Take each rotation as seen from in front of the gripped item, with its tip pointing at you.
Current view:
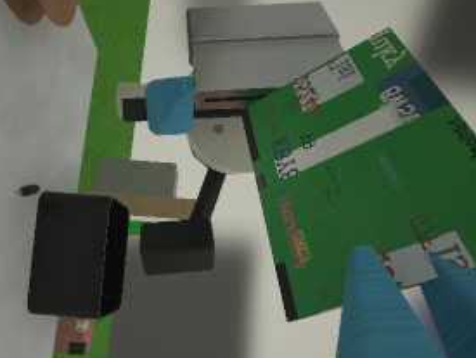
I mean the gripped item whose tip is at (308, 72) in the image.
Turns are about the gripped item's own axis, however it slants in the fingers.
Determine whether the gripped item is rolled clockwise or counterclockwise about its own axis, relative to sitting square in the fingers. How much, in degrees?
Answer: 31° clockwise
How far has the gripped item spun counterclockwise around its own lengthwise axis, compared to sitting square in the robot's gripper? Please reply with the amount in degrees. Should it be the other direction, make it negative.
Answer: -31
